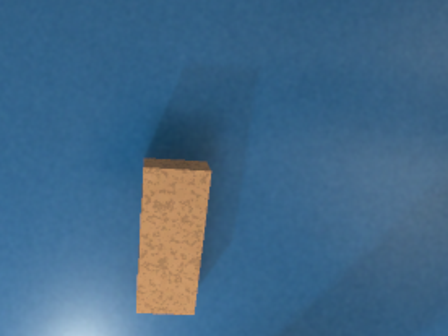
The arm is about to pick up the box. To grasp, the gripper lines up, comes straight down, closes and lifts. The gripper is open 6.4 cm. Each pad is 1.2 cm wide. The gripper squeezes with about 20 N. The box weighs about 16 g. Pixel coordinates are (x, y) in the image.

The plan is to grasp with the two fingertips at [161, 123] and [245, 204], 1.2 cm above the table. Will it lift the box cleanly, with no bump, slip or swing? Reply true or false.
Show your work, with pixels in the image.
Way in: clear.
The fingers overlap it by 0.8 cm from their tips.
They meet a corner or a slope.
That's too steep for friction to hold.
Answer: false
